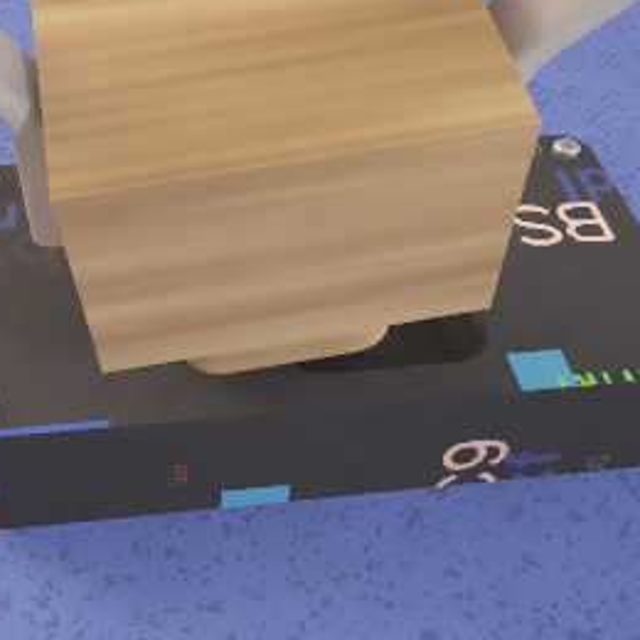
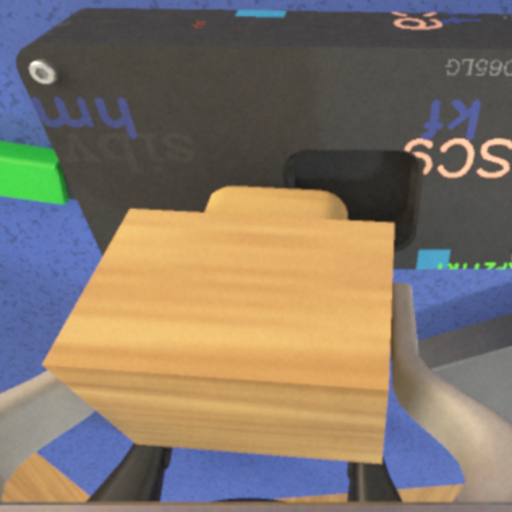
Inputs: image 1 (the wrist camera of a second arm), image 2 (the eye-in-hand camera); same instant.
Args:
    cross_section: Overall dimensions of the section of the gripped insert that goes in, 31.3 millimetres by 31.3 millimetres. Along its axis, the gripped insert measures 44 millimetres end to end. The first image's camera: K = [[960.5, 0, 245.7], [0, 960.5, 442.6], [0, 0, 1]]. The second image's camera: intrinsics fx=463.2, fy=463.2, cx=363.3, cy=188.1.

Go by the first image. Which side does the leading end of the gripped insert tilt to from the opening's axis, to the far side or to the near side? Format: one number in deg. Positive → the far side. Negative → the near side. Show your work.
If it were straight, the gripped insert would be seen about 49° from end-on
It's seen about 39° from end-on
Its back end leans 49 - 39 = 10° to the near side, so its leading end points to the far side
Final answer: +10

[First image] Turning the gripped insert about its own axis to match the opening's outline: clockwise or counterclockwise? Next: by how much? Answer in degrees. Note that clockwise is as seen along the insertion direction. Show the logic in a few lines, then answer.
Across its leading end, its midline runs from (177, 301) to (366, 269)
Matched to the opening, that would run from (177, 299) to (366, 271)
So it's rolled about 1° counterclockwise
Final answer: Clockwise, 1°

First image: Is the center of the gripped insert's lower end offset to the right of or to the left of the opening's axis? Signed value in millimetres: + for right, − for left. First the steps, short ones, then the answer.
Leading end at (272, 285), opening at (368, 293)
Gap along the axis ≈ 5.9 mm
Pushed straight in, it lands at (270, 313)
Its miss has a component of 95.1 px left
Scale that way ≈ 6.2 px/mm
Offset = 95.1 / 6.2 = 15.3 mm
Final answer: -15.3

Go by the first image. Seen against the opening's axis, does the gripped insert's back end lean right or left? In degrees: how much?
Left, 3°

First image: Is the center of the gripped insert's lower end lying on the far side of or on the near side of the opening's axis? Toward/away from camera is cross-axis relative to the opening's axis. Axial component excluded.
Near side

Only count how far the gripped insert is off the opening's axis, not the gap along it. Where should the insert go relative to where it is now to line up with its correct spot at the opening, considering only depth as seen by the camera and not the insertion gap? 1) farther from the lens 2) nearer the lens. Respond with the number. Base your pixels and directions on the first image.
1
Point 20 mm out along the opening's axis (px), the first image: (387, 191)
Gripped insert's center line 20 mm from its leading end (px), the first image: (269, 191)
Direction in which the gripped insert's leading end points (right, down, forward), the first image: [0.04, 0.50, 0.86]
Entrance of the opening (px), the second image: (353, 205)
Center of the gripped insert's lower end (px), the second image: (285, 230)
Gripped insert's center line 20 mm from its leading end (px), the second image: (267, 302)
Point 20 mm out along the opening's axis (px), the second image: (354, 264)
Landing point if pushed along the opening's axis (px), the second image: (287, 214)

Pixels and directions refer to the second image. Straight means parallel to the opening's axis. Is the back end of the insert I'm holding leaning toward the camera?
No.

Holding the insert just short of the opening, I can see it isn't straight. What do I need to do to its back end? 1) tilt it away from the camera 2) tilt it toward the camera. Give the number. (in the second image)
2
